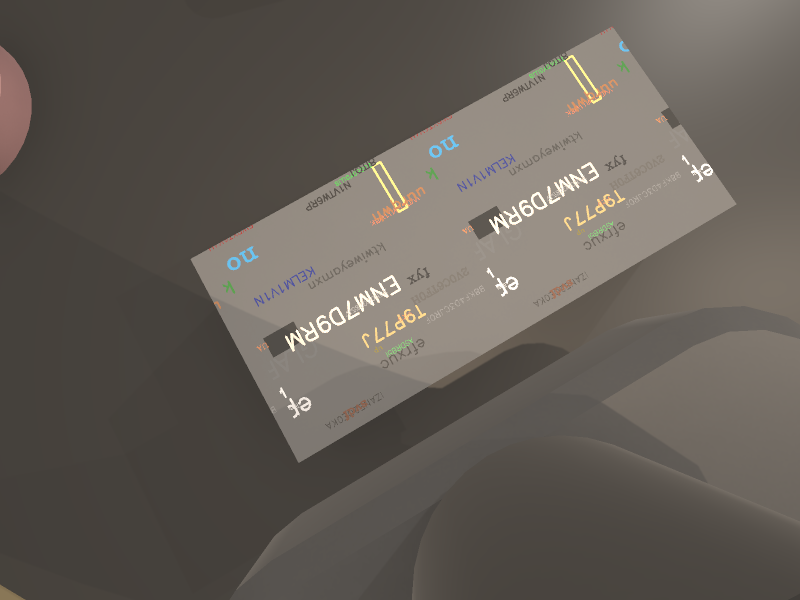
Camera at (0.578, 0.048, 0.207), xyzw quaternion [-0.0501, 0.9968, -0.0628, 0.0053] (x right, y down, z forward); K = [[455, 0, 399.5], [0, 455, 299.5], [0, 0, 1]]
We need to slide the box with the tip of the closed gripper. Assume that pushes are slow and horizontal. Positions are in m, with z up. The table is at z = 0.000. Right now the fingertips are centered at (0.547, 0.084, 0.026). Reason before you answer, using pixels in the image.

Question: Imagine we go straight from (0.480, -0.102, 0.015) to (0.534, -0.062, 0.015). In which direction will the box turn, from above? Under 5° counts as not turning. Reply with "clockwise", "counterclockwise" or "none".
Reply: Center of mass: (456, 248)
Path: (650, 47) to (525, 119)
Looking along the push, its line passes 0.036 m right of the center of mass.
Pushing on the right turns it counterclockwise.
Answer: counterclockwise
